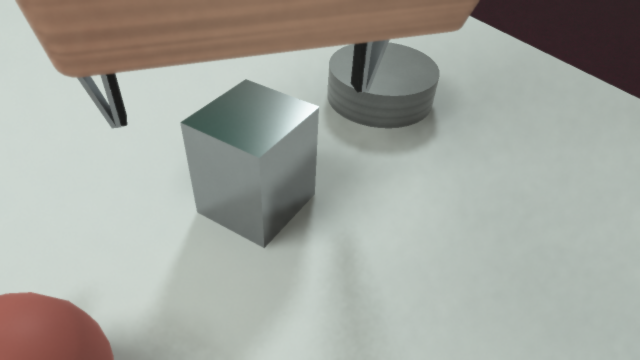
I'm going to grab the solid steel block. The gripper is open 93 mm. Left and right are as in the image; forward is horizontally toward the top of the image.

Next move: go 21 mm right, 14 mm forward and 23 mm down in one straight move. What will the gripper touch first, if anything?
Nothing
